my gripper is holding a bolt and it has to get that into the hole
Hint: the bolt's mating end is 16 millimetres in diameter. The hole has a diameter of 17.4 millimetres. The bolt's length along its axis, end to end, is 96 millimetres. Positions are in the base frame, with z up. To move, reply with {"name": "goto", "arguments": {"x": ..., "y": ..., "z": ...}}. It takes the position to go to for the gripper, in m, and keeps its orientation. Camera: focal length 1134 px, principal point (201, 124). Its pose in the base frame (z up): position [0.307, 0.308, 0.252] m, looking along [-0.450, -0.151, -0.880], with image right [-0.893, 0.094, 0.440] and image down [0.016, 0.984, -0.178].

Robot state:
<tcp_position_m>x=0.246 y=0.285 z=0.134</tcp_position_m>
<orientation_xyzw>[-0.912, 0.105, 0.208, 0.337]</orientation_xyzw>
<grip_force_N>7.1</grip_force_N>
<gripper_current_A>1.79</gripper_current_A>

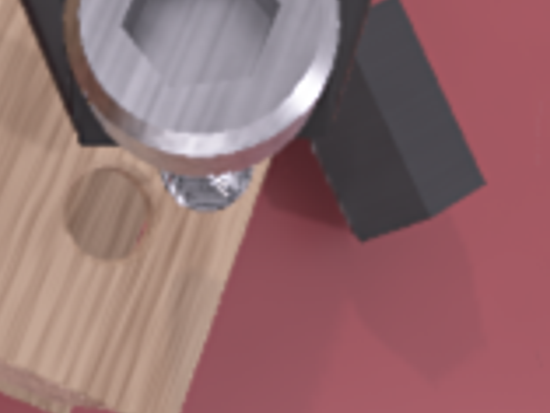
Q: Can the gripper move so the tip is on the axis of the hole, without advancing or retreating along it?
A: {"name": "goto", "arguments": {"x": 0.256, "y": 0.290, "z": 0.134}}
